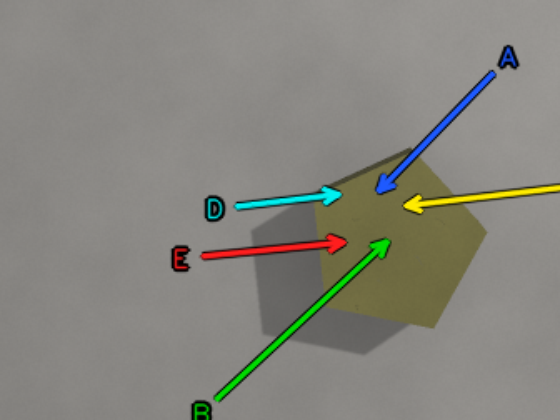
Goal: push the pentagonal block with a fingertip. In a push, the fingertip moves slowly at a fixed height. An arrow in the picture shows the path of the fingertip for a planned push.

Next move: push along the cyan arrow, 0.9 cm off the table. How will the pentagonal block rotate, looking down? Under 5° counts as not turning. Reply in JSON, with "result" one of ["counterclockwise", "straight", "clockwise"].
{"result": "clockwise"}

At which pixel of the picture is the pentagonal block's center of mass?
[394, 237]

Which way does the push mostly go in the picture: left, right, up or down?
right

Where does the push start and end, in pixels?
From [237, 206] to [338, 194]
